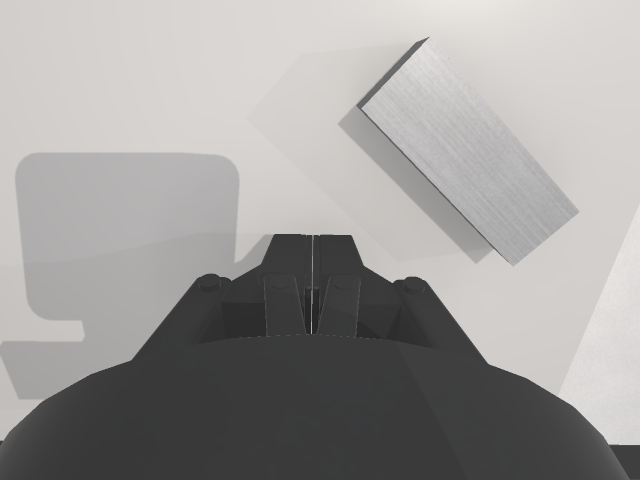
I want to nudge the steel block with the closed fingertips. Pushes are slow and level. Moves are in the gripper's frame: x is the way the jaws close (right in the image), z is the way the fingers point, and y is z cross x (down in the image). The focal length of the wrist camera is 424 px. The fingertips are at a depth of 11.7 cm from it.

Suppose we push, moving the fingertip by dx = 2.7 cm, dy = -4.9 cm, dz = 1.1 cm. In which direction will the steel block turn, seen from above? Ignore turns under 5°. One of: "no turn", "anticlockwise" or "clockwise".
clockwise
